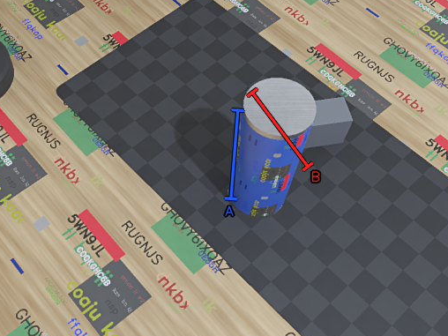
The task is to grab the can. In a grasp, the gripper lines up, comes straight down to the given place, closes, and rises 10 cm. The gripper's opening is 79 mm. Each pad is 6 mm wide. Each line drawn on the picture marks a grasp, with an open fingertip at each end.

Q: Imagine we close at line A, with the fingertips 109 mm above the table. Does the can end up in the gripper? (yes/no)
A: no
